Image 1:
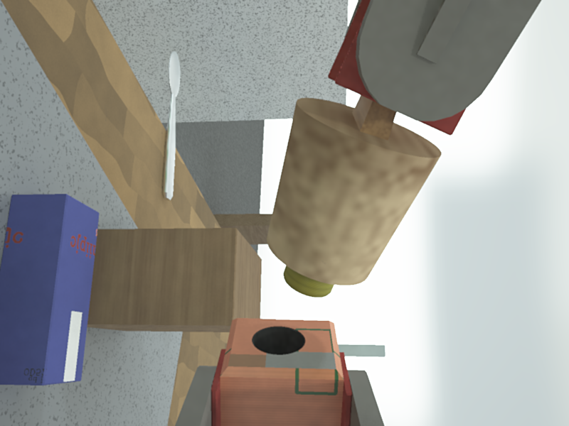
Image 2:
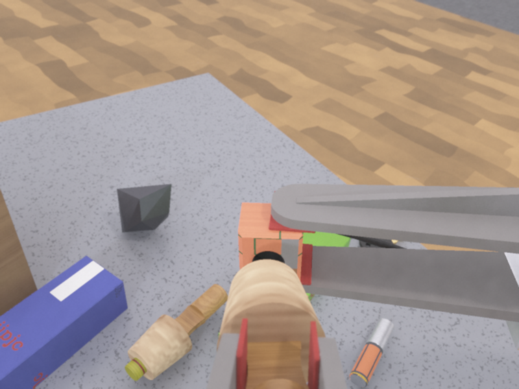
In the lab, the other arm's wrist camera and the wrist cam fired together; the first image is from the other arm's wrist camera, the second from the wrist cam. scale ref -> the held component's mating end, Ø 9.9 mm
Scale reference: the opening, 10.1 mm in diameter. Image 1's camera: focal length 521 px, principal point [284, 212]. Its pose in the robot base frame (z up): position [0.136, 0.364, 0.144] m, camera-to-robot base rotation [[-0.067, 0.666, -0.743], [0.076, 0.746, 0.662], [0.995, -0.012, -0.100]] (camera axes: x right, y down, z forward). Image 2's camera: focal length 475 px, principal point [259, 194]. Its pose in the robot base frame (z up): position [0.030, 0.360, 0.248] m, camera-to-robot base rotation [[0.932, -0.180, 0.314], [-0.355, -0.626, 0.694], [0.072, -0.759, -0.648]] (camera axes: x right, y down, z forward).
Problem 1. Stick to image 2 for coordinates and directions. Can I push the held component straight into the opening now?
No. Swing the held component's rear end 5.0° left and 16.8° away from the camera, pivoting on its leading end. Shift the held component 0.9 mm right and 5.1 mm away from the camera. Then guide it straight in.
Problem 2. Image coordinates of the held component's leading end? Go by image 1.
[306, 282]
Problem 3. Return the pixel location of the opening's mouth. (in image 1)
[278, 339]
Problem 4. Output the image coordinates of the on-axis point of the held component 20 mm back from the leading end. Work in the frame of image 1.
[343, 189]
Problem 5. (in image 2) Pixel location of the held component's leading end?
[264, 279]
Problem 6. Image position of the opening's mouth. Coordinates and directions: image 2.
[268, 262]
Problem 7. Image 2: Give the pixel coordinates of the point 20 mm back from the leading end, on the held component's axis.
[268, 319]
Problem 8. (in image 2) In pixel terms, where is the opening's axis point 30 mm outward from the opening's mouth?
[263, 341]
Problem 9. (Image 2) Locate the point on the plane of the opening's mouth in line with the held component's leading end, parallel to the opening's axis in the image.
[266, 251]
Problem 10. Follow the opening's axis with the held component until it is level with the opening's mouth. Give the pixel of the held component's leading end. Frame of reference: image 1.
[304, 338]
